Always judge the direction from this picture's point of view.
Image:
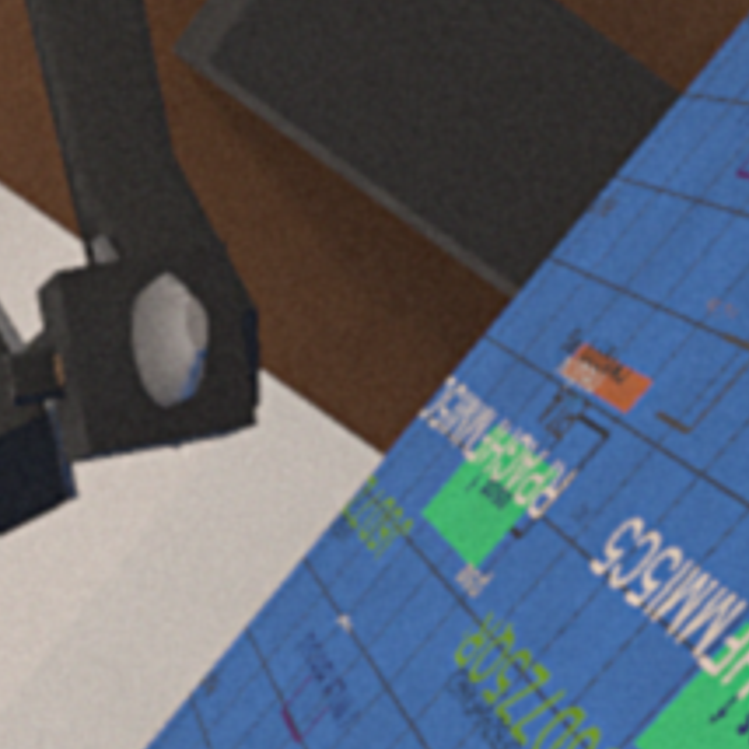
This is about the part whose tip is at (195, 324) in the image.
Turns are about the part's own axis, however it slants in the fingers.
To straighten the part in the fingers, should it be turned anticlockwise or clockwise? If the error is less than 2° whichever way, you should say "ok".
anticlockwise
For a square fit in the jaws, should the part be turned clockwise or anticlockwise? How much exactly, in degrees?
16.3° anticlockwise
